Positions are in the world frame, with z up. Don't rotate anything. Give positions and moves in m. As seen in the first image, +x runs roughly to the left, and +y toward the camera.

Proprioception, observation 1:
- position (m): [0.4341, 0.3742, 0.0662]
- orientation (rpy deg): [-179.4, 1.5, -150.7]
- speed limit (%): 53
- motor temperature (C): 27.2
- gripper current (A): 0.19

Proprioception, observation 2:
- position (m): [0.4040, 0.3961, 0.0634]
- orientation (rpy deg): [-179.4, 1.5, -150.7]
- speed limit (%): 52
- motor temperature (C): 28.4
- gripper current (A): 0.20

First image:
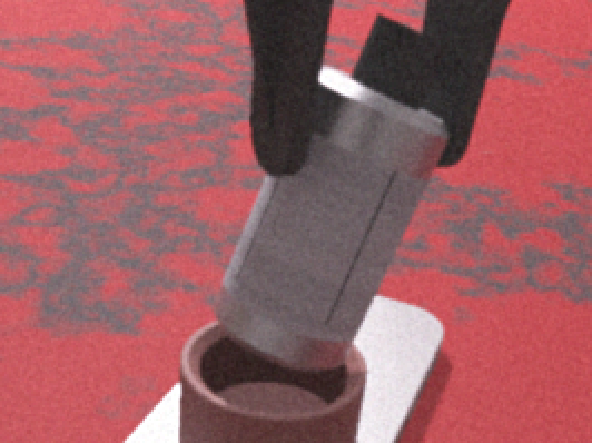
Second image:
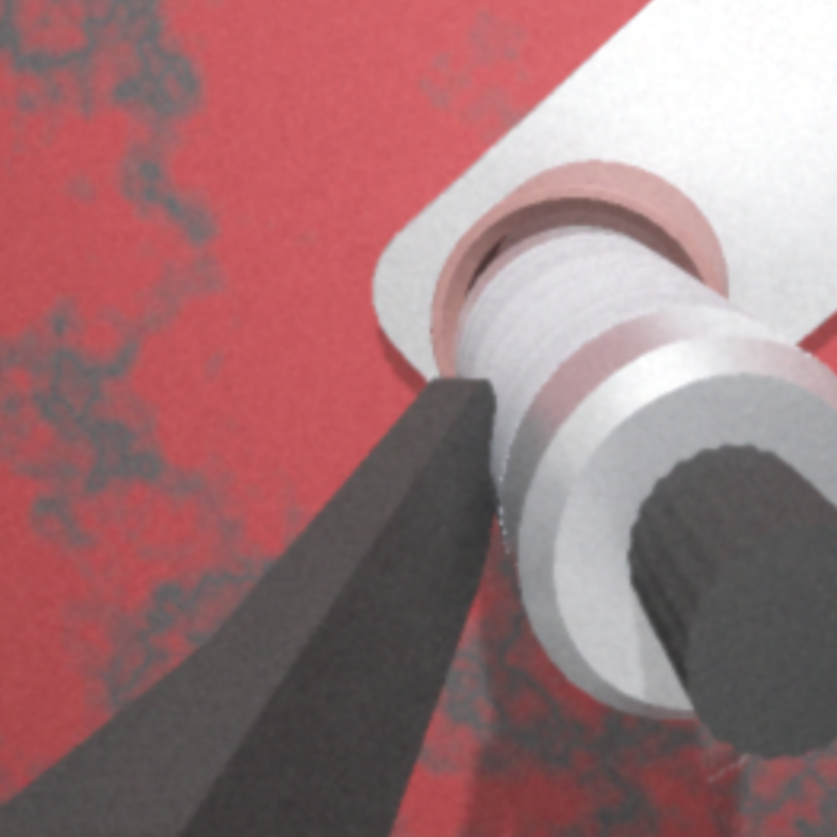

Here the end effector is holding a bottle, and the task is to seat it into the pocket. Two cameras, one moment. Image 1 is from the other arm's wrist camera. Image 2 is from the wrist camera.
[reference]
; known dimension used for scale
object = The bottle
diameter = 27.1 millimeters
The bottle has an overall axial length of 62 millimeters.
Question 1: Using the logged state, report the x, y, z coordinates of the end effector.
[0.4040, 0.3961, 0.0634]
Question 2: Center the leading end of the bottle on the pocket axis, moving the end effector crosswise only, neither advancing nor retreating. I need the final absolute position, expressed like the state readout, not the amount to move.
[0.4037, 0.3966, 0.0634]
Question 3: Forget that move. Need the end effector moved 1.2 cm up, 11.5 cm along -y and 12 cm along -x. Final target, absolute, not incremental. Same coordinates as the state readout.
[0.2840, 0.2811, 0.0754]
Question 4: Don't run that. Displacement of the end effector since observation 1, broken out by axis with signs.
[-0.0301, 0.0219, -0.0028]
